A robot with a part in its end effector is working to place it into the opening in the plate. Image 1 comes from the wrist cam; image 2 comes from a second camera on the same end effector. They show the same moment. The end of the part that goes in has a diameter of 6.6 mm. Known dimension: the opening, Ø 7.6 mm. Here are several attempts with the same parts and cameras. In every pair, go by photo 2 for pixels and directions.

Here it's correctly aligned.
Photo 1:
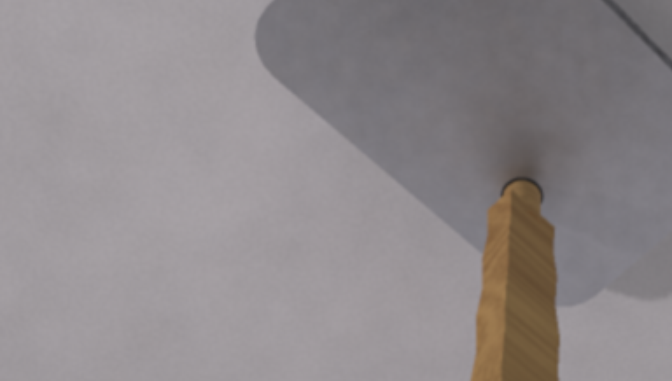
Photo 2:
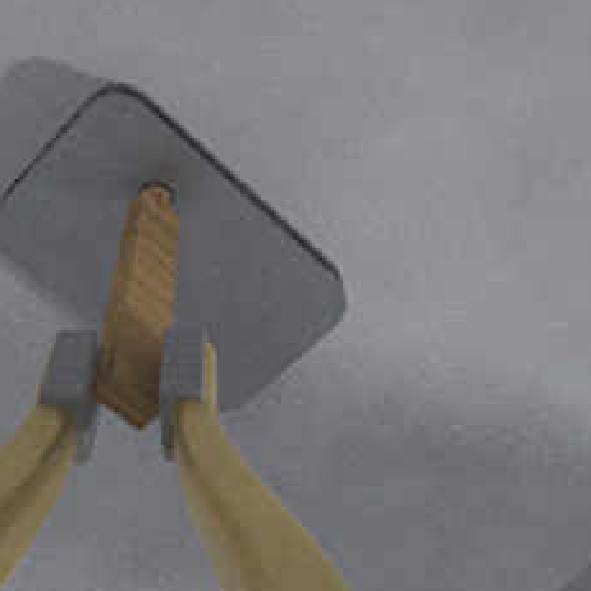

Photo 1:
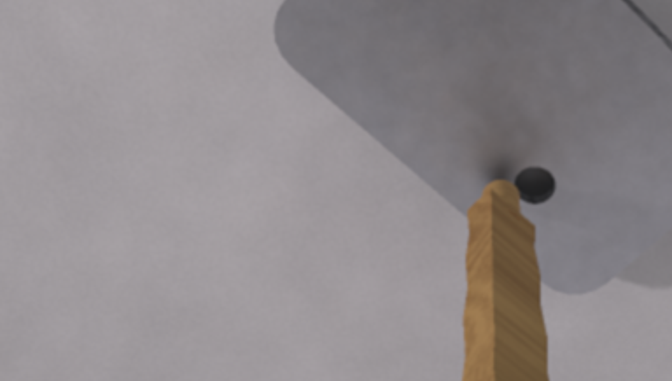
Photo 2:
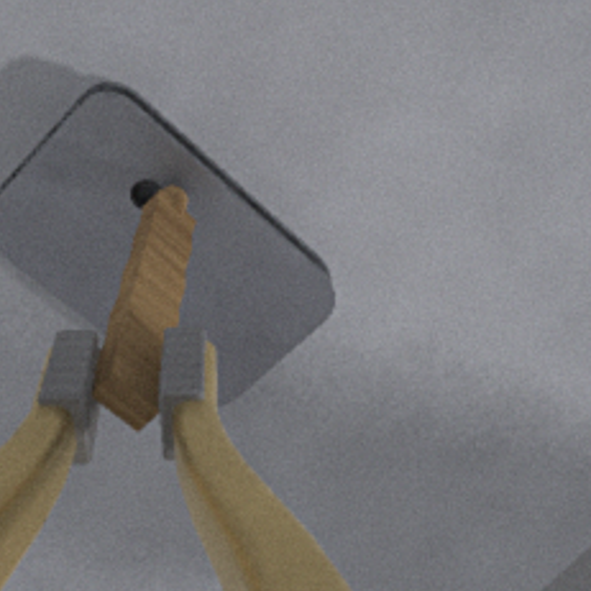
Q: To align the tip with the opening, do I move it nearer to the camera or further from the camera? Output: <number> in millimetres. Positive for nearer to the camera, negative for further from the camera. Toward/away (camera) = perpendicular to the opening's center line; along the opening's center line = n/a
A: -1.4
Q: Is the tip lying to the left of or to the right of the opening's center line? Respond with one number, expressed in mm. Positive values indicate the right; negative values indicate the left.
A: 5.9
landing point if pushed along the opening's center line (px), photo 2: [173, 193]

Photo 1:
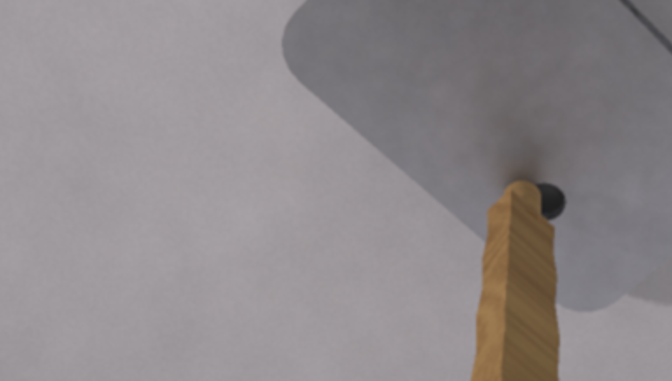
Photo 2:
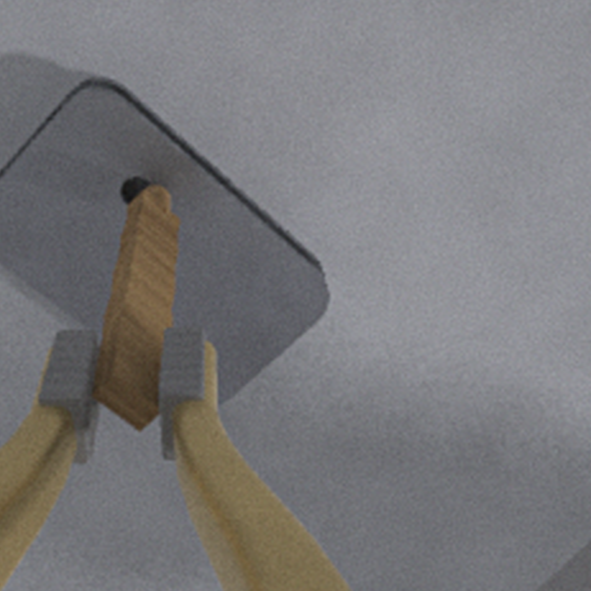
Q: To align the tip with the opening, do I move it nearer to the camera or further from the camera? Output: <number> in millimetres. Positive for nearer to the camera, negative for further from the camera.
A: 0.6
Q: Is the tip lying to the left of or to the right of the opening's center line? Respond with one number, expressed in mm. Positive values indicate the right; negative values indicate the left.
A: 4.2
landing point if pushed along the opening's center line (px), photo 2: [156, 197]

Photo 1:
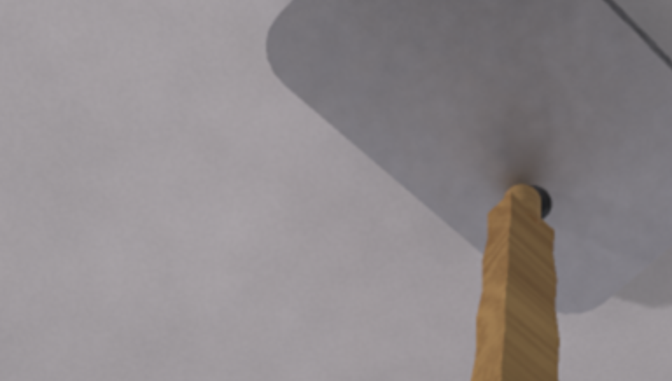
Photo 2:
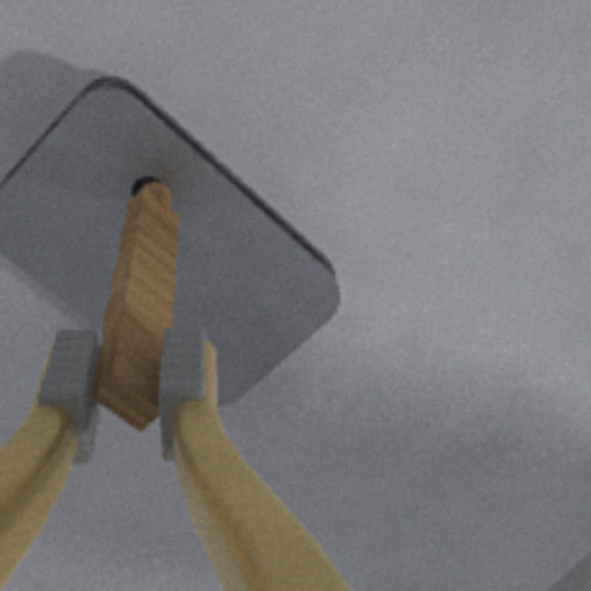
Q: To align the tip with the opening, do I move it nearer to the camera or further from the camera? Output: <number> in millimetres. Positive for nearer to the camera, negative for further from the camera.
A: 0.4
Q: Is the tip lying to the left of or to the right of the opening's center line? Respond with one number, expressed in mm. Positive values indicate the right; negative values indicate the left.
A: 1.7
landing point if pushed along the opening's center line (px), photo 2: [155, 195]

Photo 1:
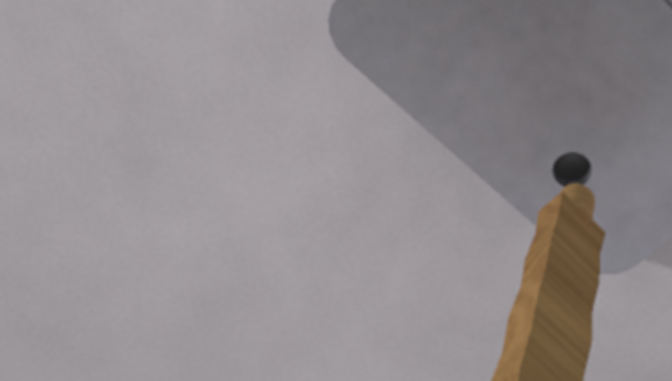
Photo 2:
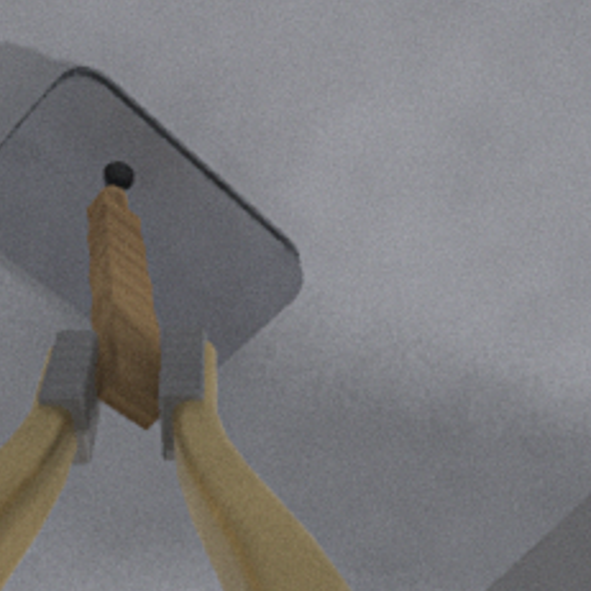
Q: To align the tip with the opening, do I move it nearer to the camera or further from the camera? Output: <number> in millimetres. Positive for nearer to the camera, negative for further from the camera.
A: 0.4
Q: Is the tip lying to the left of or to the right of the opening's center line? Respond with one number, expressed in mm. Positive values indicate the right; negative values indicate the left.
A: -0.2
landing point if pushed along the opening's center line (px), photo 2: [117, 177]

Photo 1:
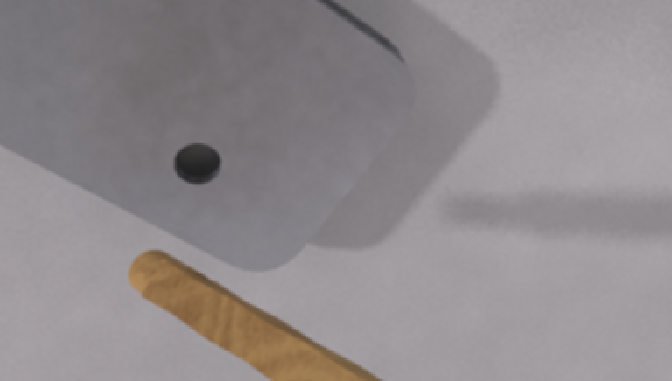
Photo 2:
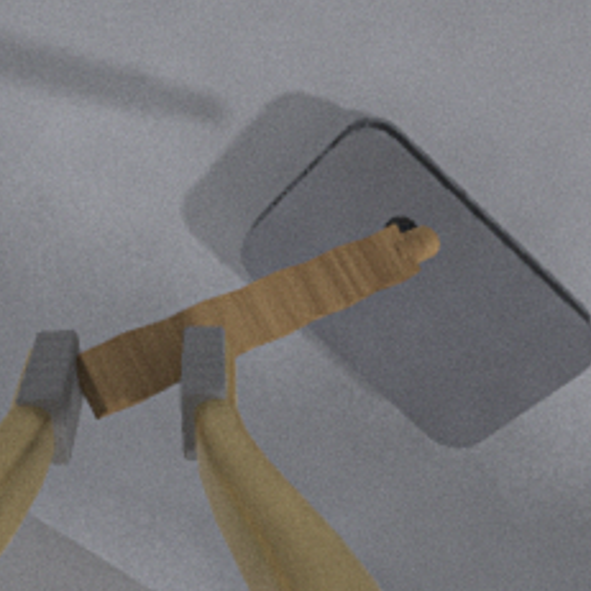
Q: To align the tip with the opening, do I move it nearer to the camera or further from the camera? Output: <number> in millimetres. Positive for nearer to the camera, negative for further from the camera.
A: -8.4
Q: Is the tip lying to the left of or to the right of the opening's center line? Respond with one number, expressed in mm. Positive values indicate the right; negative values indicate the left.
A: 5.8
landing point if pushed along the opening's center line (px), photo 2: [434, 202]
